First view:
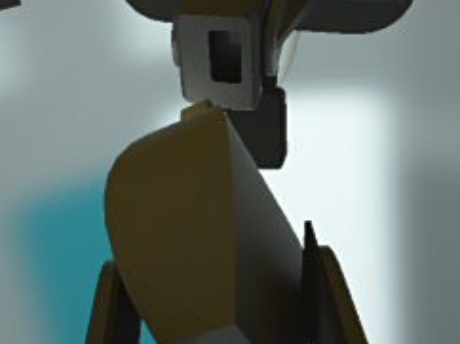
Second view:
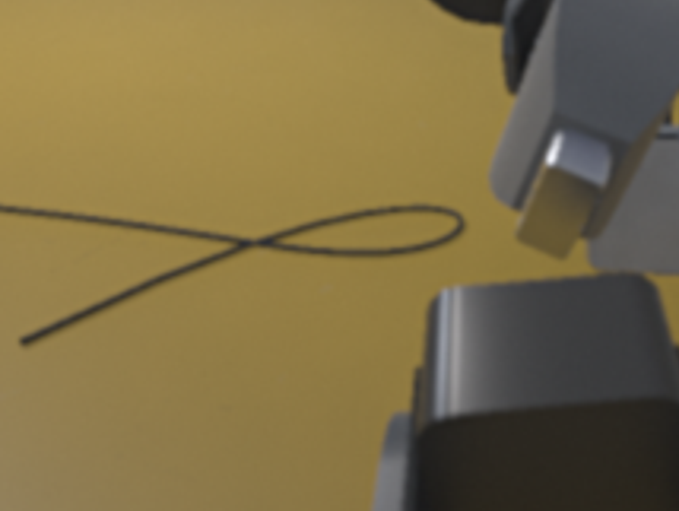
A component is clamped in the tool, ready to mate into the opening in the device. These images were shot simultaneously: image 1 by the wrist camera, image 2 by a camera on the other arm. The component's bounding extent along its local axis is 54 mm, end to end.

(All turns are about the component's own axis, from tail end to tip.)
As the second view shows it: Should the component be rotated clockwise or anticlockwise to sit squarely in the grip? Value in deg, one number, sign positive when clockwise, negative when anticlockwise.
-23
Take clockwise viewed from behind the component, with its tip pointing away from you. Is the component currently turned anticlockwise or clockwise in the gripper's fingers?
anticlockwise
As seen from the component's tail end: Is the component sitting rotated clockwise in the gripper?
no
